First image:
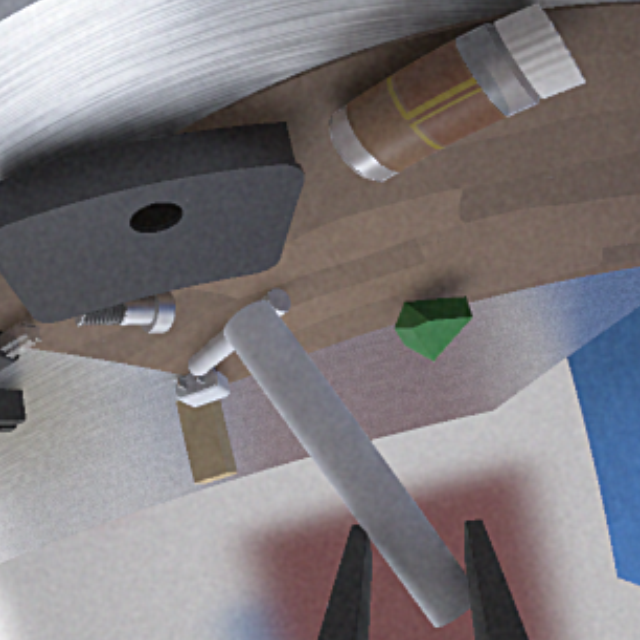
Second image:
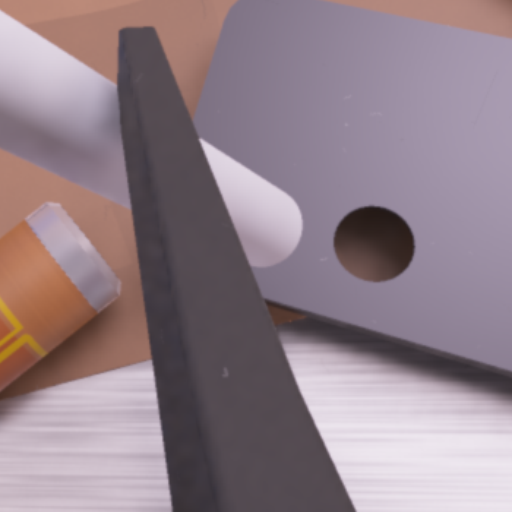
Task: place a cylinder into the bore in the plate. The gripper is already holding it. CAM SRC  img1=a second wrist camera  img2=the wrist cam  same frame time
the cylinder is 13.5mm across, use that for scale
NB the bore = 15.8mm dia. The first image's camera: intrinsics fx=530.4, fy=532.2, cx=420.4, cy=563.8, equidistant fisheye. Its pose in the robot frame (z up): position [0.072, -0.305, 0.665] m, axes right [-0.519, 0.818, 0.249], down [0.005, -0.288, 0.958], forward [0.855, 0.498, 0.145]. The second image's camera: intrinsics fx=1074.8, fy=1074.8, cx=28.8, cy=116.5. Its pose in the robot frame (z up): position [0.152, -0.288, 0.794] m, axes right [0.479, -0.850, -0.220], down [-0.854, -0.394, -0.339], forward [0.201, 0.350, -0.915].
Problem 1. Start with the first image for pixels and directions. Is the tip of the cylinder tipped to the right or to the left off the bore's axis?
left

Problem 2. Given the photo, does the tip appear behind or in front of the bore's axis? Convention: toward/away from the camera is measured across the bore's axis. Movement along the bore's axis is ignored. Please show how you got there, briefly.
The first image: tip at (246, 319), bore at (156, 218)
The second image: tip at (263, 227), bore at (373, 243)
Let g be the gap along the axis, d the offset away from the first image's camera, and s the offset to the right in the first image
s ≈ 19.1 mm
In the first image it looks 28.9 mm out along the axis: 0.82 g + 0.57 d - 0.04 s = 28.9
In the second image it looks -3.1 mm out along the axis: 0.24 g + 0.96 d - 0.12 s = -3.1
Solving: g = 44.5 mm, d = -12.0 mm
Answer: in front

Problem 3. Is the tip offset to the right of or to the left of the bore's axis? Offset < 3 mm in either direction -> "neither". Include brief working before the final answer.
Tip at (246, 319), bore at (156, 218)
Gap along the axis ≈ 44.2 mm
Pushed straight in, it lands at (220, 179)
Its miss has a component of 69.1 px to the right
Scale that way ≈ 3.62 px/mm
Offset = 69.1 / 3.62 = 19.1 mm
Answer: right

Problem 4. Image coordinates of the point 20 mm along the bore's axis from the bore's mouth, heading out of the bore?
(163, 275)

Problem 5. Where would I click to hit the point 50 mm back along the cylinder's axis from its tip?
(364, 482)

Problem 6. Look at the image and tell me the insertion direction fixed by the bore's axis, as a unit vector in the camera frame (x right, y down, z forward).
[-0.25, -0.96, -0.15]

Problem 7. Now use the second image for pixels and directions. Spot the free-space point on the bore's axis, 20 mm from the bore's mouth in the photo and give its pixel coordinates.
(381, 218)

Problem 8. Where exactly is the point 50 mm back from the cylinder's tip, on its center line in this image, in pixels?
(114, 145)

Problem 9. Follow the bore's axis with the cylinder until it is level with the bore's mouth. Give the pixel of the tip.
(267, 280)
